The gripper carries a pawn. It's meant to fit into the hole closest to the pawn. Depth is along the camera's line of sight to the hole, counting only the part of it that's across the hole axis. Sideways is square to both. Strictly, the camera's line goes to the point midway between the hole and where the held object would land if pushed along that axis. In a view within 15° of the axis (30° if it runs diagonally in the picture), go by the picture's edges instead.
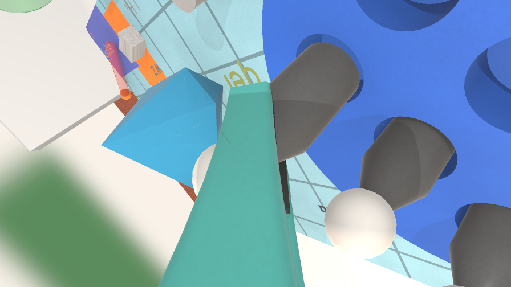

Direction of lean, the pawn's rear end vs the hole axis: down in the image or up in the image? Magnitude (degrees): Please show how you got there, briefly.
Leading end at [329, 71]
20 mm back along its center line: [291, 112]
If it were straight, that would be at [288, 109]
The difference has a component of 4.2 px down in the image
At about 3.68 px/mm, that's 4.2 / 3.68 = 1.1 mm
Its rear end leans asin(1.1 / 20) = 3° that way, so its leading end points up in the image
Final answer: down, 3 degrees
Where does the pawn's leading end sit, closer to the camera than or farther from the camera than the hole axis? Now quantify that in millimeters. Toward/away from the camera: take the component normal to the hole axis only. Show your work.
Leading end at [329, 71], hole at [327, 70]
Gap along the axis ≈ 1.7 mm
Pushed straight in, it lands at [333, 68]
Its miss has a component of 6.1 px closer to the camera
Scale that way ≈ 2.41 px/mm
Offset = 6.1 / 2.41 = 2.5 mm
Final answer: closer, 2.5 mm
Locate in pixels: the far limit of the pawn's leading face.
[314, 84]
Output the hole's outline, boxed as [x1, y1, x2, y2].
[296, 33, 363, 103]
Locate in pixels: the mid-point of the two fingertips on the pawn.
[262, 133]
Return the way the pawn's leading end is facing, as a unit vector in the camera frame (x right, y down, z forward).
[0.63, -0.66, 0.41]
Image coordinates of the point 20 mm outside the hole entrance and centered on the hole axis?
[287, 107]
